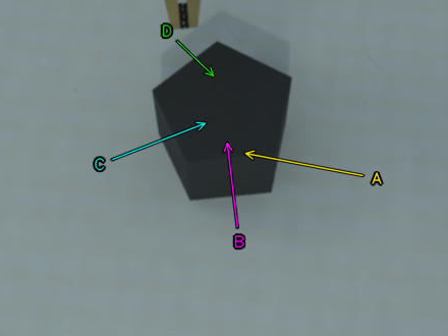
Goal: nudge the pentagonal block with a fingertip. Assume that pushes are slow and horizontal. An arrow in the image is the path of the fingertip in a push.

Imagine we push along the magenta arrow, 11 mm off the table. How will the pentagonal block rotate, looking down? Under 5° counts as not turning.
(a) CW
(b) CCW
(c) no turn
c
